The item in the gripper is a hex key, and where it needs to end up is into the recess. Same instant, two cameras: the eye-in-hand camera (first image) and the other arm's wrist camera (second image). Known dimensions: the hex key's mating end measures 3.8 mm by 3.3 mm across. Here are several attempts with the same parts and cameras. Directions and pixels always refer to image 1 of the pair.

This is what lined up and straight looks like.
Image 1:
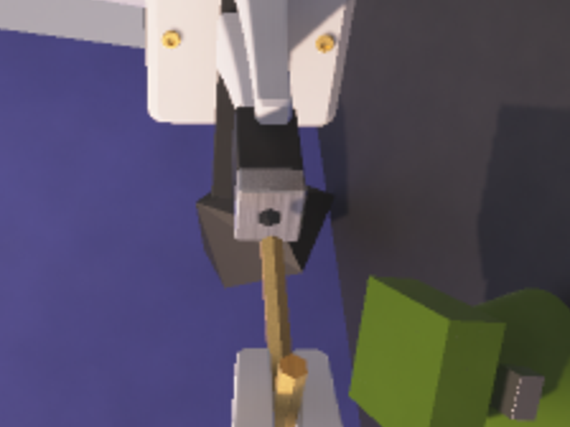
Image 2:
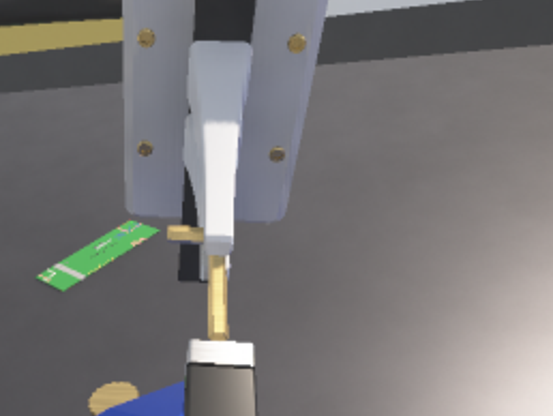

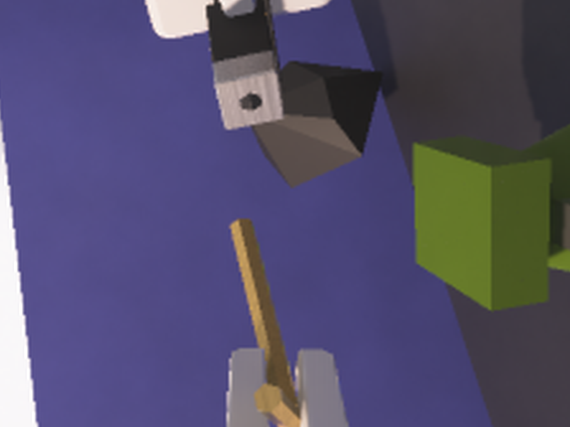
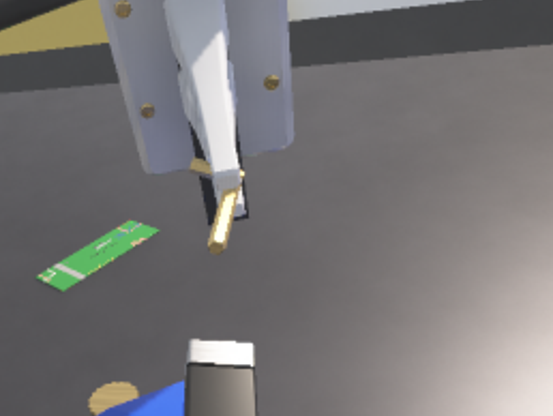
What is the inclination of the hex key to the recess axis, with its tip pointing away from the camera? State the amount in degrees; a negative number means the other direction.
-9
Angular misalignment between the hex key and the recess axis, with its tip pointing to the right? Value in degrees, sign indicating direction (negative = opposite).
-5

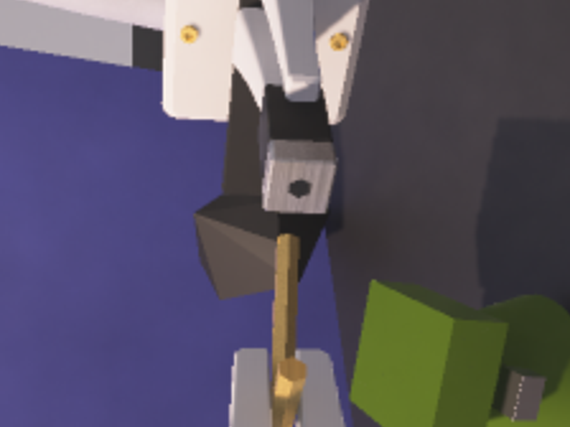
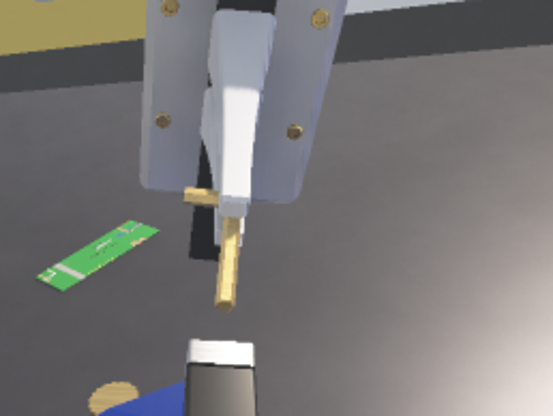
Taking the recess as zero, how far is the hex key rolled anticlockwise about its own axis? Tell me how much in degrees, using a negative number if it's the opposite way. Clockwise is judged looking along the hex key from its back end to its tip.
0
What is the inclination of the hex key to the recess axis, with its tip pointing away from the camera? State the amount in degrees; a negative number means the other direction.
-3
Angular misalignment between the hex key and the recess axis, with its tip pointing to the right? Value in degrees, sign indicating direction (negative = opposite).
6
